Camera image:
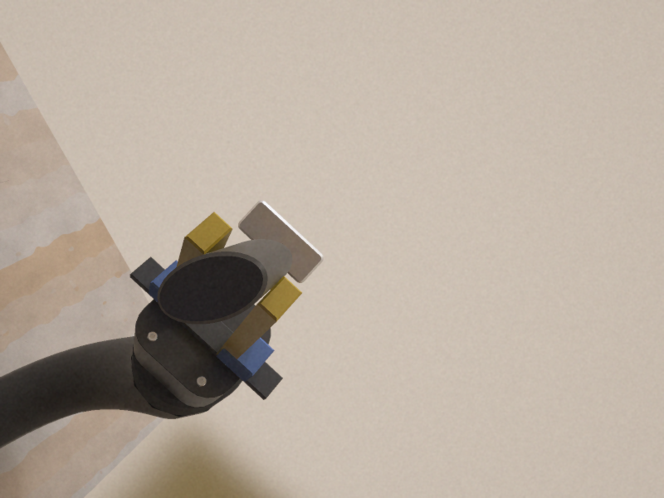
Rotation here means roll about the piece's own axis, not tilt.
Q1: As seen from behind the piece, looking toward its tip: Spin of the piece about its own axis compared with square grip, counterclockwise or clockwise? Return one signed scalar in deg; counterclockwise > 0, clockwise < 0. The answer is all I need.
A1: 31.0
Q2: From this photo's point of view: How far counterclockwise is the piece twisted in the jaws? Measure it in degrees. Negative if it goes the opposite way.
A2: -31.0
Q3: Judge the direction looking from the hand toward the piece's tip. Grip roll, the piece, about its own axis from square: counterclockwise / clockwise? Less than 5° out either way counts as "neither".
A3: Counterclockwise
